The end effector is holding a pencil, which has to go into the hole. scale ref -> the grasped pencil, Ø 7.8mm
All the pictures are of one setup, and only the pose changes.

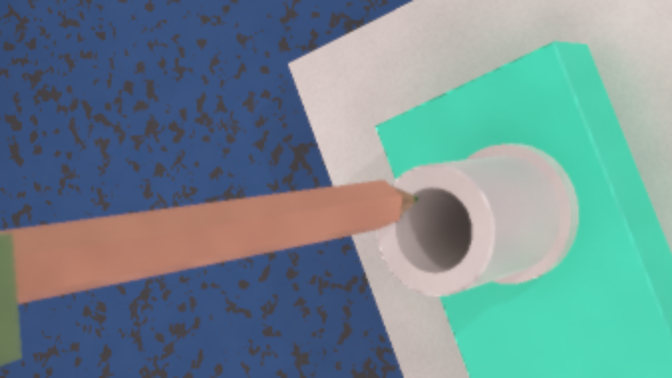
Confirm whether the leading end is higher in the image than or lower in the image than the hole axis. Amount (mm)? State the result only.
higher, 5.6 mm
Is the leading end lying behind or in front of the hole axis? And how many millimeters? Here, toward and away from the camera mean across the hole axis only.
behind, 1.9 mm
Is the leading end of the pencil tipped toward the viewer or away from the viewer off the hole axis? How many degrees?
0°
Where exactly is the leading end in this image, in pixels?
[416, 198]
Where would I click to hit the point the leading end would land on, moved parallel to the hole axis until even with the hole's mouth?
[416, 198]
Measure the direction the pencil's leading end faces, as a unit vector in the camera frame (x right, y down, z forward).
[0.34, 0.00, 0.94]

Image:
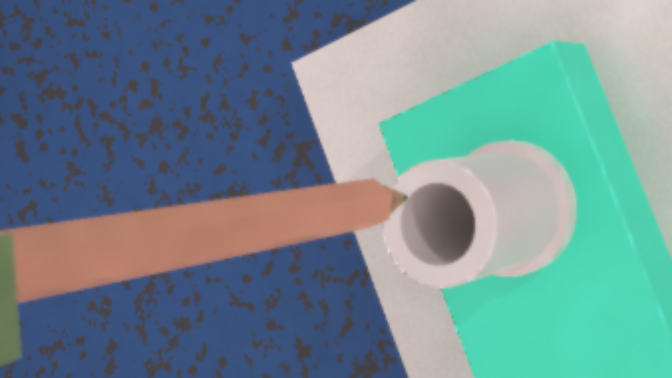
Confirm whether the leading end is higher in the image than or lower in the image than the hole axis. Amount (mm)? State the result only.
higher, 5.4 mm
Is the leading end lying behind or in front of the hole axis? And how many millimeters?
behind, 1.4 mm
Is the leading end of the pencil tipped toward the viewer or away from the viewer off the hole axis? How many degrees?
away, 1°
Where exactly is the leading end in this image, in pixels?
[405, 197]
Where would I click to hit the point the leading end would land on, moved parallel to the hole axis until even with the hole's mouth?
[423, 193]
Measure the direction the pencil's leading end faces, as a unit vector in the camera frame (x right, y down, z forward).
[0.33, 0.00, 0.95]

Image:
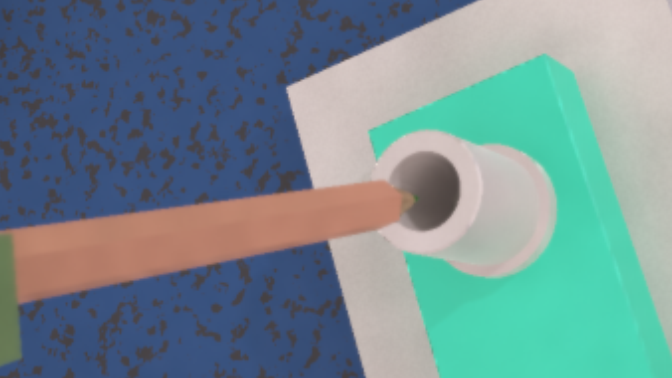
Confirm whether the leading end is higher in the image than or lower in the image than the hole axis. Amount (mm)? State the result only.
lower, 1.5 mm
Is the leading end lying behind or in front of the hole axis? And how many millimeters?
in front, 4.3 mm
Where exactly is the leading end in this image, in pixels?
[416, 198]
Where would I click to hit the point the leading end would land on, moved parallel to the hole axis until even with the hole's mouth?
[442, 205]
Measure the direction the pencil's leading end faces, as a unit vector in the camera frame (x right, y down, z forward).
[0.34, 0.00, 0.94]

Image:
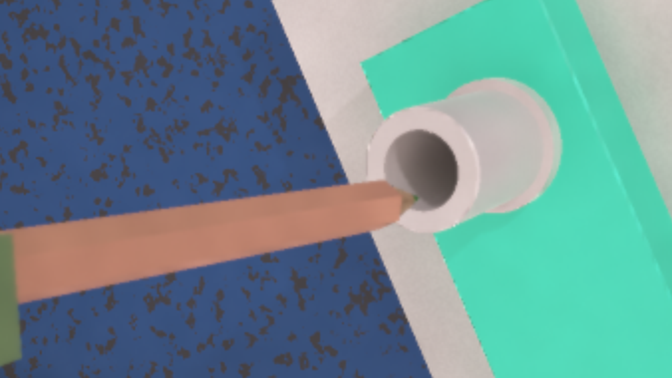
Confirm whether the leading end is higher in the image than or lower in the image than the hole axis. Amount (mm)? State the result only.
lower, 4.1 mm
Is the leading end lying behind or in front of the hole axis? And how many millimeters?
in front, 1.0 mm
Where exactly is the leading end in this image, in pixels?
[416, 198]
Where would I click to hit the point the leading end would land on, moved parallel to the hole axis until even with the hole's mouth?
[434, 191]
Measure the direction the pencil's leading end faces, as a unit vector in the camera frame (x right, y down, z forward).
[0.34, 0.00, 0.94]

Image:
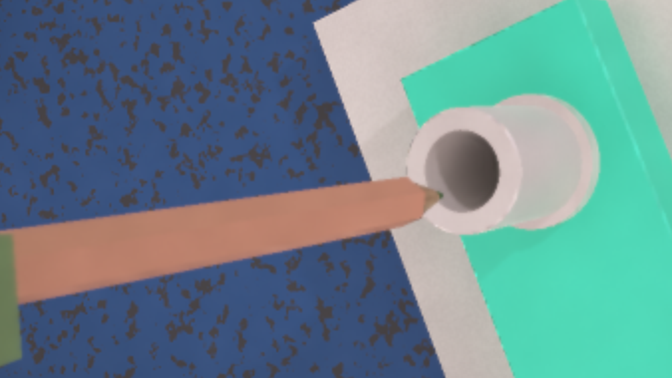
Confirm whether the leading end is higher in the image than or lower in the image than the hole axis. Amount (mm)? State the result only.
lower, 3.4 mm
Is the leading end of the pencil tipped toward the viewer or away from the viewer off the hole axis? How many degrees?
toward, 3°
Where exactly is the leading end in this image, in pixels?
[441, 195]
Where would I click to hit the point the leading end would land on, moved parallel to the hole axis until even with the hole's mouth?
[463, 191]
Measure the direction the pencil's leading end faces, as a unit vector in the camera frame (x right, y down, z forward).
[0.39, -0.01, 0.92]

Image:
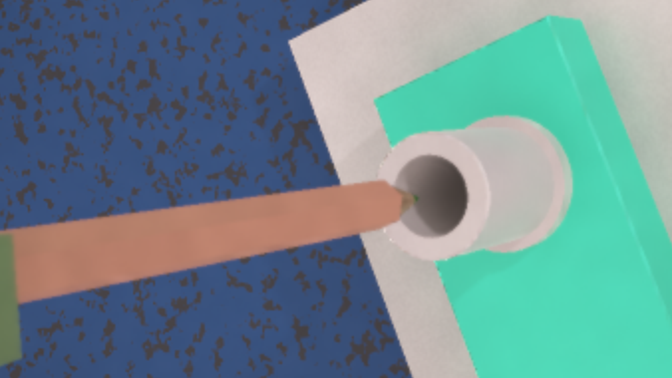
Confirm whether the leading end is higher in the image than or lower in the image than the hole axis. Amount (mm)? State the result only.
0.0 mm
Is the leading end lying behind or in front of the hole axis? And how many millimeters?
0.0 mm
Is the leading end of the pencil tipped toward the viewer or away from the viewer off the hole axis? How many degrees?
0°
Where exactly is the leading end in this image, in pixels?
[416, 198]
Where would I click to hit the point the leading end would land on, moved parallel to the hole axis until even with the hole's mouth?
[430, 196]
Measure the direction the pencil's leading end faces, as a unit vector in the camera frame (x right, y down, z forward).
[0.34, 0.00, 0.94]
